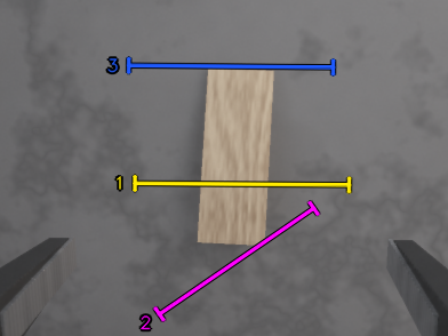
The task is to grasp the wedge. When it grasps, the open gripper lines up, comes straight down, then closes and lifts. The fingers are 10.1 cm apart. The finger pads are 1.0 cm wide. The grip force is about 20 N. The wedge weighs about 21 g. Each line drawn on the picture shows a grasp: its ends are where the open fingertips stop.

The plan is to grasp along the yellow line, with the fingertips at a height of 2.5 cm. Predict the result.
The fingers miss it, and close on air.
